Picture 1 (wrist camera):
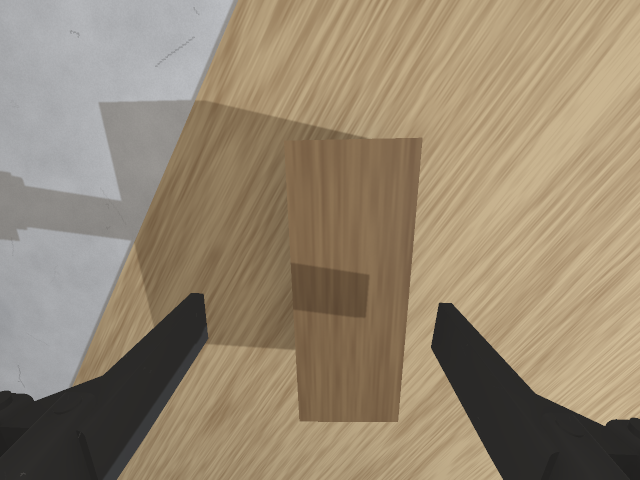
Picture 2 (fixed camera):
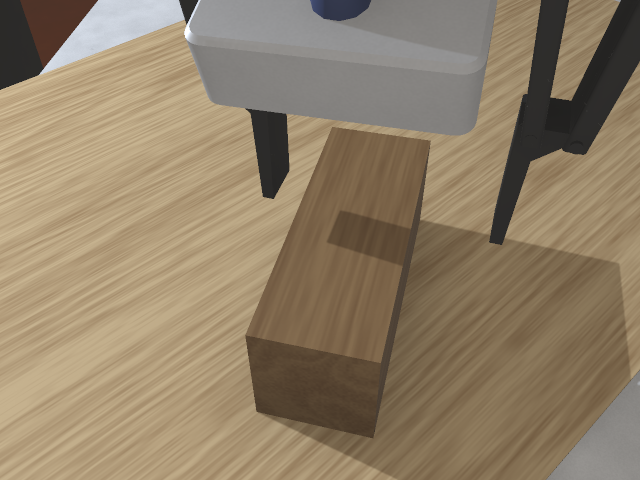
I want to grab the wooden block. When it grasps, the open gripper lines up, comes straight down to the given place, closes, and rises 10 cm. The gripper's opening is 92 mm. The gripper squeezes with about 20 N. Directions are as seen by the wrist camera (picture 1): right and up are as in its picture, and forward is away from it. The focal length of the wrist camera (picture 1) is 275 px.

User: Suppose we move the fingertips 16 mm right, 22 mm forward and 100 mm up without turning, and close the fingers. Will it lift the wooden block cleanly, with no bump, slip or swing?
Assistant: No.
